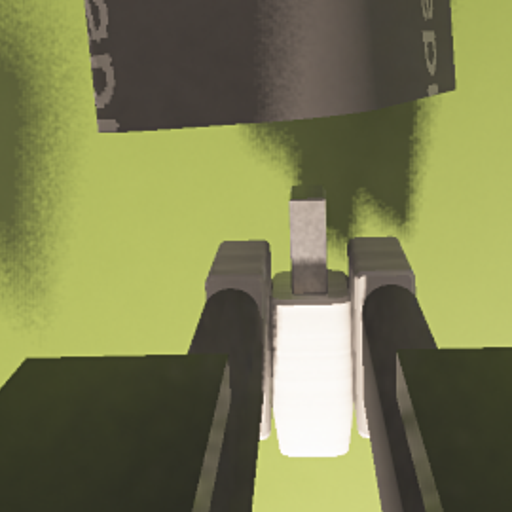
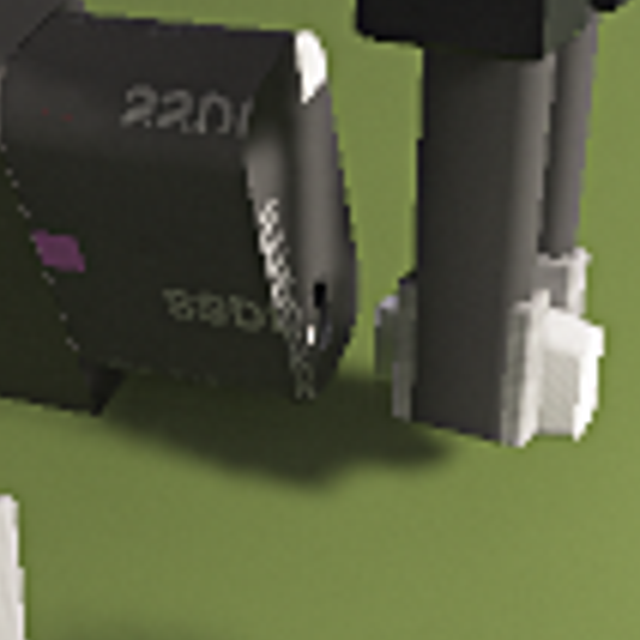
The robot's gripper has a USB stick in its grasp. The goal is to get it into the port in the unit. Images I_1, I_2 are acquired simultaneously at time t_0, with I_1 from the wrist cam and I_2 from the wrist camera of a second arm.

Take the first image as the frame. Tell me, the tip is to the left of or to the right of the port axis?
Left
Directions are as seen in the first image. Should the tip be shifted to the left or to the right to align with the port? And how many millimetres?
Right, 4.1 mm
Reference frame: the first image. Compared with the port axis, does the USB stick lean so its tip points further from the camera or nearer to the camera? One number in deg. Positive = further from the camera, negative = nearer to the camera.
-2.0
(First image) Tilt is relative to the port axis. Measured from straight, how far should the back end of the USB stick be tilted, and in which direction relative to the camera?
2.0°, toward the camera
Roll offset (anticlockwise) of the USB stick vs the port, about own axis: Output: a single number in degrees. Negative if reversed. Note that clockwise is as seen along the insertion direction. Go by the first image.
-18.4
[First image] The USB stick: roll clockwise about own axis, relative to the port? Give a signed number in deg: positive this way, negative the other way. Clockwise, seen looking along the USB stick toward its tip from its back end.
18.4
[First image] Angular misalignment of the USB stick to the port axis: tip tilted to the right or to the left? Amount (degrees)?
Right, 3.2°
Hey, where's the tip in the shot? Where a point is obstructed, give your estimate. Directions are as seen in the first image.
(307, 191)
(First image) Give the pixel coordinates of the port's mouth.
(332, 100)
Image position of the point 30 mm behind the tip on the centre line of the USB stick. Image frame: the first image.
(313, 417)
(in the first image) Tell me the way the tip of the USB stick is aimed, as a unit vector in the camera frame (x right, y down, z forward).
[-0.04, -0.99, -0.16]
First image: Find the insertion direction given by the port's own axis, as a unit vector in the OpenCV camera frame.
[-0.09, -0.99, -0.12]
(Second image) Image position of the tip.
(380, 336)
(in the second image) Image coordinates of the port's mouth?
(322, 313)
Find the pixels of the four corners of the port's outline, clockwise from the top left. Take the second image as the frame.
(322, 272), (333, 333), (322, 353), (309, 292)
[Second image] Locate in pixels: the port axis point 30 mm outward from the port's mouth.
(509, 343)
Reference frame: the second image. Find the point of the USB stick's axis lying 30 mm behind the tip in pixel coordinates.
(572, 380)
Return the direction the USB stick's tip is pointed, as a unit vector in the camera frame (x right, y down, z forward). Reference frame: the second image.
[-0.91, -0.23, 0.35]
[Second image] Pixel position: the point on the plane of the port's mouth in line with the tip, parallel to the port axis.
(311, 325)
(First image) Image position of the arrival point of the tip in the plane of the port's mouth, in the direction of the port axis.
(299, 103)
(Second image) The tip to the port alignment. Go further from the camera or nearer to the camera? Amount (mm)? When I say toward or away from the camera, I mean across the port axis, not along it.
Further, 3.5 mm
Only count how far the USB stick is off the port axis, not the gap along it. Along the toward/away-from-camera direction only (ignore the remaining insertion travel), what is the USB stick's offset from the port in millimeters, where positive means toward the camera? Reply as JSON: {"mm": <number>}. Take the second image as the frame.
{"mm": 3.5}
